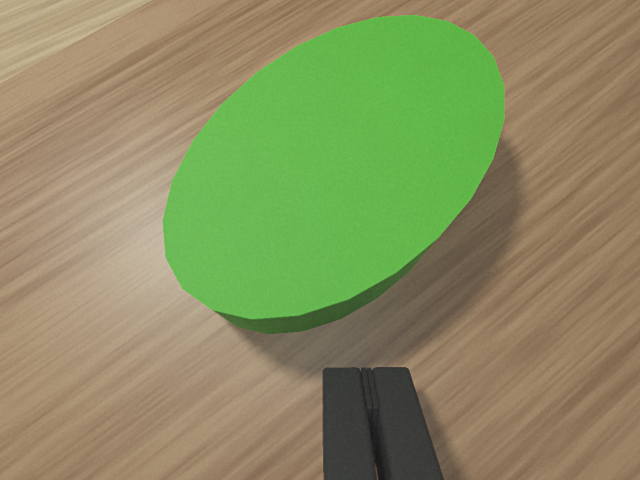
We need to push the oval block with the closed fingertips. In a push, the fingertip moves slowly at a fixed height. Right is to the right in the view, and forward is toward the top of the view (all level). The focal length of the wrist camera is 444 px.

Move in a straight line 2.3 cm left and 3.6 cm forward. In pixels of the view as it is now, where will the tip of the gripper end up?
[290, 280]

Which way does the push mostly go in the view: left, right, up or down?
up

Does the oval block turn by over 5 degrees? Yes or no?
Yes

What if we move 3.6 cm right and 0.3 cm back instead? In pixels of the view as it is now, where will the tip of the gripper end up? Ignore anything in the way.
[485, 407]

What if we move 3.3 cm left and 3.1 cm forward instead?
[260, 295]

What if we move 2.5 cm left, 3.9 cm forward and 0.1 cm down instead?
[284, 272]

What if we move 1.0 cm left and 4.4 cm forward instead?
[329, 255]
